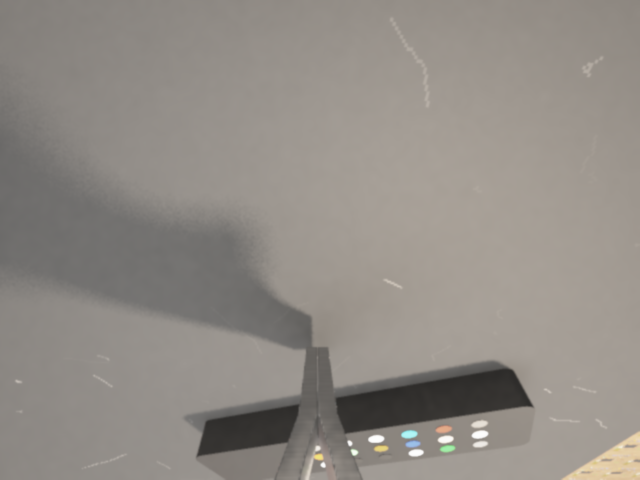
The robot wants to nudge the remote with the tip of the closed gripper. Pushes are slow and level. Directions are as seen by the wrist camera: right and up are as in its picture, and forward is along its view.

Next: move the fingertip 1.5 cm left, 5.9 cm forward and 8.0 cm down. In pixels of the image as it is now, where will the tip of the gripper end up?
(292, 458)

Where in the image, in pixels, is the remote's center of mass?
(356, 432)

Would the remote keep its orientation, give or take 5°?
No.
